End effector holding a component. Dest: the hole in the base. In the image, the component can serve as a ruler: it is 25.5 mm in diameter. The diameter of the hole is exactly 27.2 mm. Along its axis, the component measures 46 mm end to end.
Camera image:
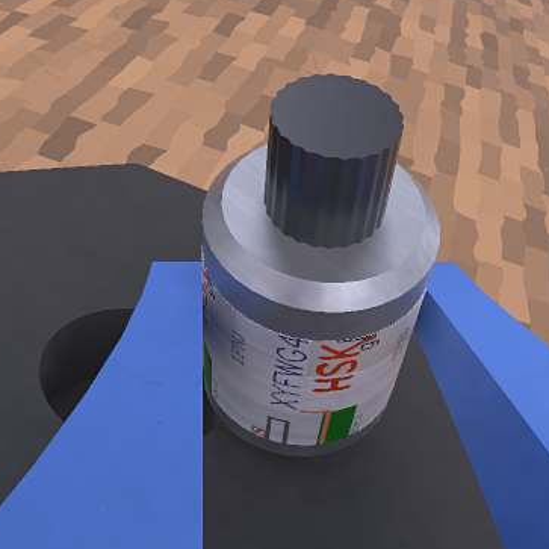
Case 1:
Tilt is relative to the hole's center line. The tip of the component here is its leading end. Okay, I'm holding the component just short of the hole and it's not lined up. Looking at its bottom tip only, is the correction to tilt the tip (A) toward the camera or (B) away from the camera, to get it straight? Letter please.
A
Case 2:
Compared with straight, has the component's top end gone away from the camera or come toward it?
Toward
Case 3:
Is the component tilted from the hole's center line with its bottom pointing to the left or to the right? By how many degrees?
right, 7 degrees
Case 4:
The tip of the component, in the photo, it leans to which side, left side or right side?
right
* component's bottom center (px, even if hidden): (296, 380)
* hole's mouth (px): (136, 374)
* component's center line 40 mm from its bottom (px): (330, 161)
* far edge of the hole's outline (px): (159, 313)
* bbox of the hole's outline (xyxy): [39, 308, 232, 451]
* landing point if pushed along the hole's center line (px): (288, 402)
